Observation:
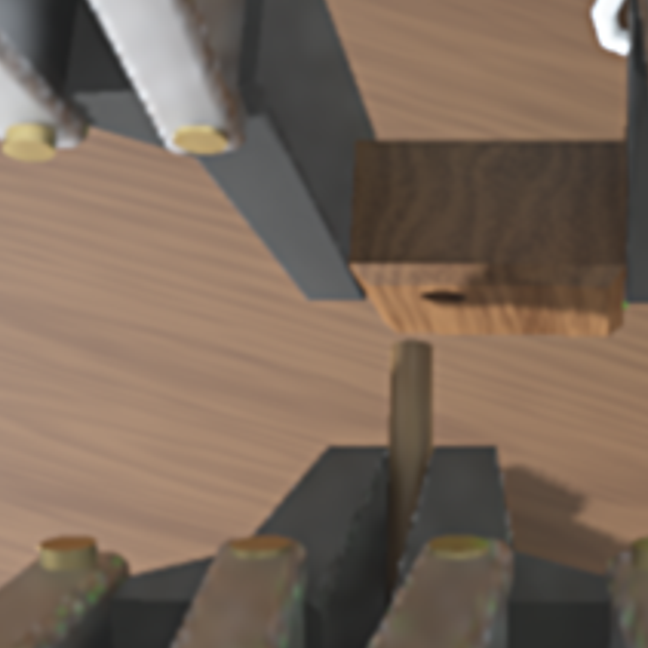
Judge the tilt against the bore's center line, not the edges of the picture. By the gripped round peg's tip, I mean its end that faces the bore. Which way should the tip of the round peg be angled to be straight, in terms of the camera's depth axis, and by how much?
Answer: Toward the camera, 7°
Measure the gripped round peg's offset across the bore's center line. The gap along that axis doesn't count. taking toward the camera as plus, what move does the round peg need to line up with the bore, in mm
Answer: +3.1 mm
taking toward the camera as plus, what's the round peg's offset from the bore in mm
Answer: -3.1 mm
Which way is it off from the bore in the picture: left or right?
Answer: Left
